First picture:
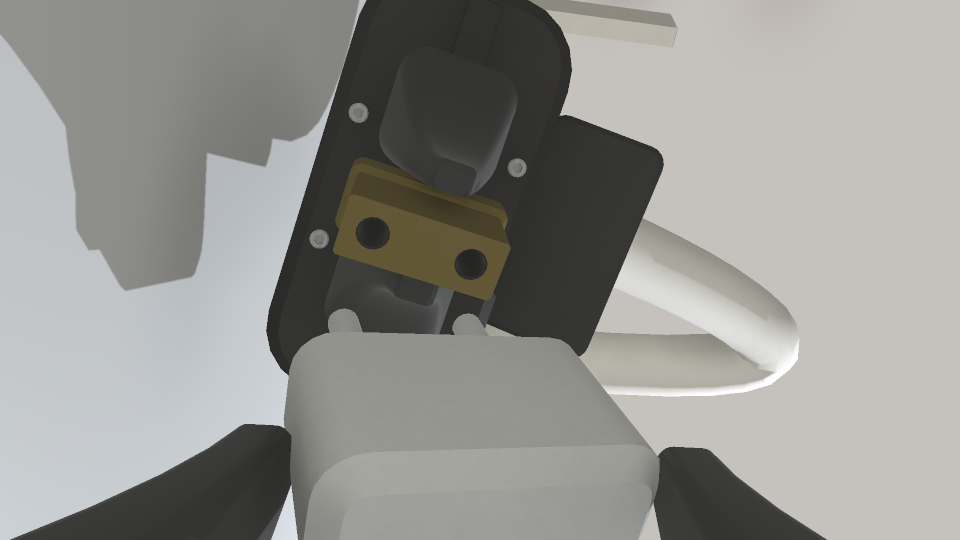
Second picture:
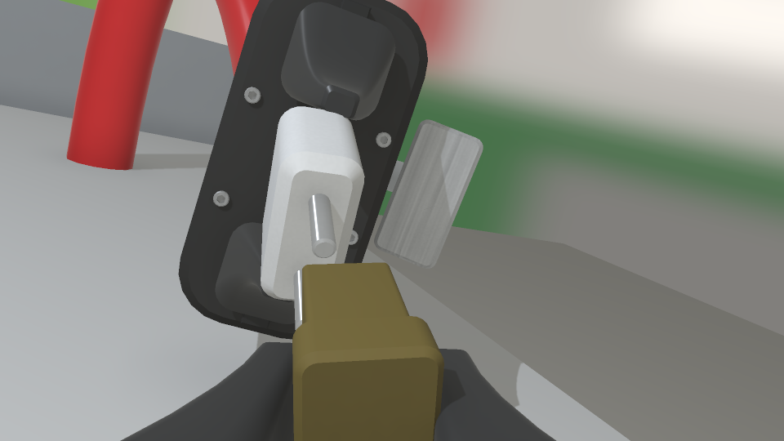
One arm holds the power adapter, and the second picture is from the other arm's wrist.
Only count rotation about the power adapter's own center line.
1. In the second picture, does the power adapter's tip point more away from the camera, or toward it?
toward
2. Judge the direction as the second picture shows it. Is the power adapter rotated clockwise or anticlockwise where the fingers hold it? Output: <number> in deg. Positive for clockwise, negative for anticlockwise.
-10
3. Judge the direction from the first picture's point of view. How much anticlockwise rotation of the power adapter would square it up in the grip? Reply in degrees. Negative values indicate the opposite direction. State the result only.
+10
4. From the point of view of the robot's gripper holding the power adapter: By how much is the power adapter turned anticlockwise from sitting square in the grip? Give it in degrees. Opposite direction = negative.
-10
